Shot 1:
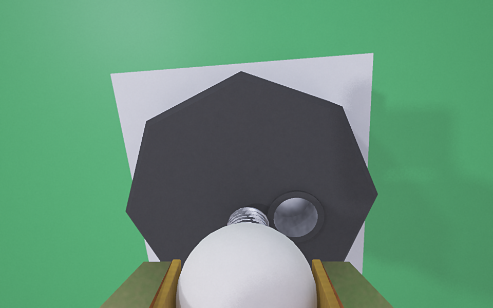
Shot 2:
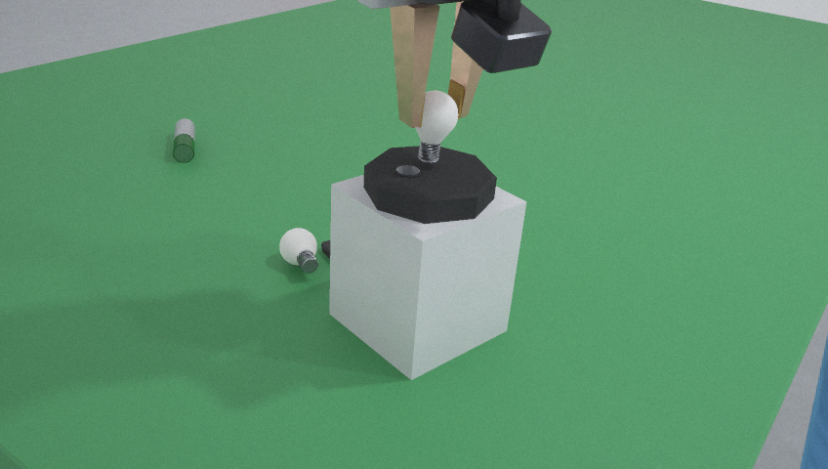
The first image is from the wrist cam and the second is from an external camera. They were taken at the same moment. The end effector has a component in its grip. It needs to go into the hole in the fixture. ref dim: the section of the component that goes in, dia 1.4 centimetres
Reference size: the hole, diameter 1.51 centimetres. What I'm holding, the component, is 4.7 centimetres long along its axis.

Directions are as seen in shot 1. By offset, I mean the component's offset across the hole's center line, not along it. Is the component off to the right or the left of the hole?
It's off to the left.
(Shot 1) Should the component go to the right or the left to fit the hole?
It should go to the right.
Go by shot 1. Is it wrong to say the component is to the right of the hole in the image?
Yes
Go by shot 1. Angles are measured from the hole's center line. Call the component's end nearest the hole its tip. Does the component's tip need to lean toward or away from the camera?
It needs to lean toward the camera.
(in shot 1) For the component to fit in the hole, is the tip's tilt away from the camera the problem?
Yes
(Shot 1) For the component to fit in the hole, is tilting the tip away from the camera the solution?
No
